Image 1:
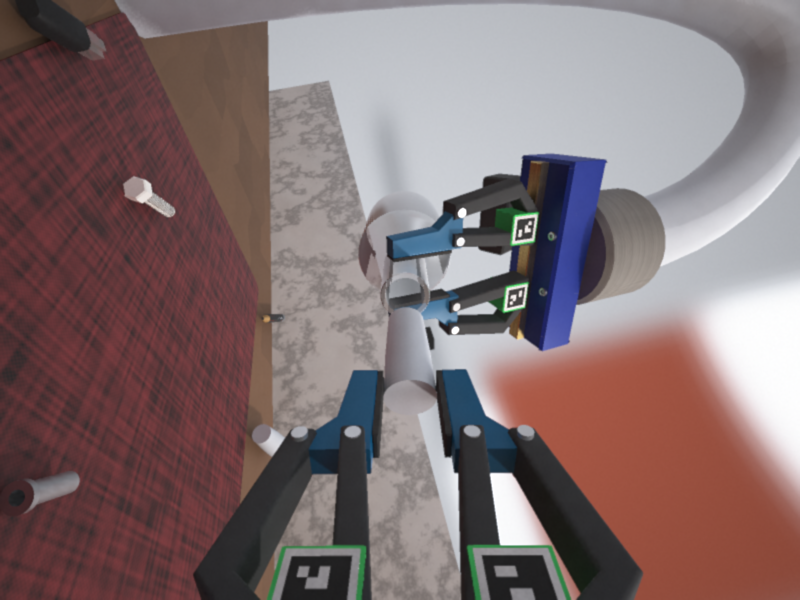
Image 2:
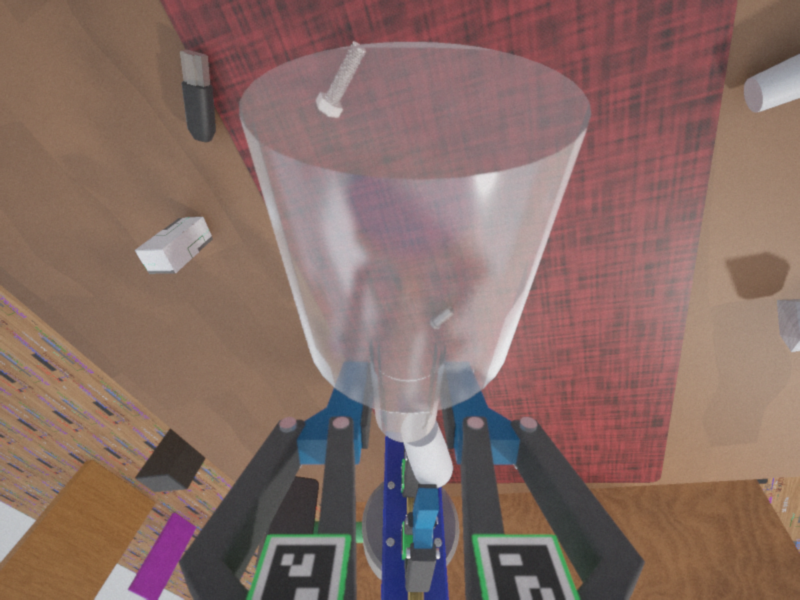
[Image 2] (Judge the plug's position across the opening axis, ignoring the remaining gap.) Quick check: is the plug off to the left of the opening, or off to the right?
It's off to the right.
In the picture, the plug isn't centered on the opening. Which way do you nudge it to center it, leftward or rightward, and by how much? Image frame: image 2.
Leftward, 6 mm
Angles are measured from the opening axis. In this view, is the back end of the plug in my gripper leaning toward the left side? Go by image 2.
No
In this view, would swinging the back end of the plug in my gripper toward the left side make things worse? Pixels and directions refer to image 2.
No
